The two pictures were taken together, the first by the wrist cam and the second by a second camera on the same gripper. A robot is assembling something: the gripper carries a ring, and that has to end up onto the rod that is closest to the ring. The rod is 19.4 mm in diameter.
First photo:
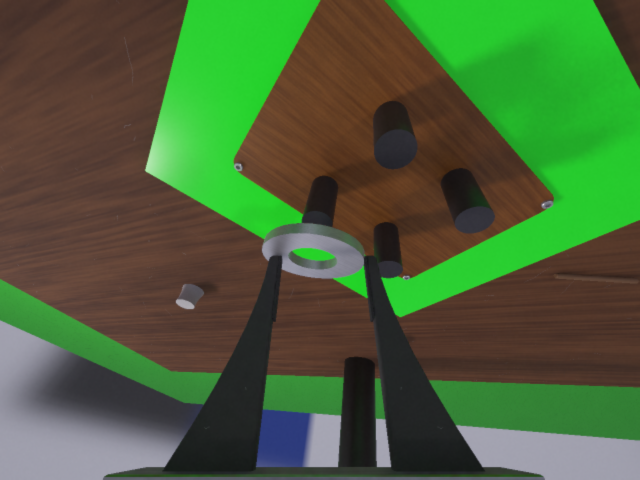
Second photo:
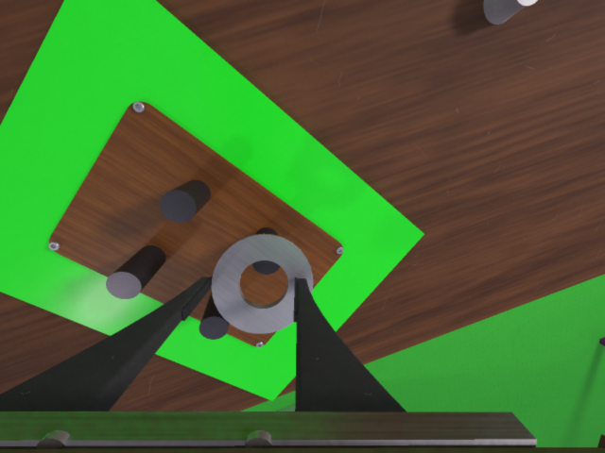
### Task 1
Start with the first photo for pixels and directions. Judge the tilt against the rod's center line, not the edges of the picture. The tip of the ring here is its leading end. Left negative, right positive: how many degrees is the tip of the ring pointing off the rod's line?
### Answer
-3°
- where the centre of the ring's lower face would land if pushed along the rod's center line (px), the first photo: (319, 222)
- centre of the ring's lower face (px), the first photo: (314, 250)
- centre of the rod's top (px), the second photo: (267, 261)
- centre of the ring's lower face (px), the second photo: (264, 281)
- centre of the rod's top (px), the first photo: (316, 223)
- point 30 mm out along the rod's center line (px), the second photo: (267, 287)
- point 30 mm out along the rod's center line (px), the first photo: (308, 261)
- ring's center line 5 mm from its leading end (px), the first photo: (312, 258)
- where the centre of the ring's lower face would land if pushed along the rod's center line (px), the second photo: (264, 262)
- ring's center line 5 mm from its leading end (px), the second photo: (263, 284)
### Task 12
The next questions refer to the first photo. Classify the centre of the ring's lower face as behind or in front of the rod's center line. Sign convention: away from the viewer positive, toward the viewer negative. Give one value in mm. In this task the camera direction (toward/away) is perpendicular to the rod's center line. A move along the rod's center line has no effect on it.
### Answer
-1.1
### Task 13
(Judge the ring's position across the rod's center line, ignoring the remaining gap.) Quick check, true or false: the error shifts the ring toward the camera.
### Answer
True
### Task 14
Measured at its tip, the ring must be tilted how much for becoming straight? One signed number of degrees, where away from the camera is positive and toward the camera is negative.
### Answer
+15°
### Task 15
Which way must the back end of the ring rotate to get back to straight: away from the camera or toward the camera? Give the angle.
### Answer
Toward the camera, 15°
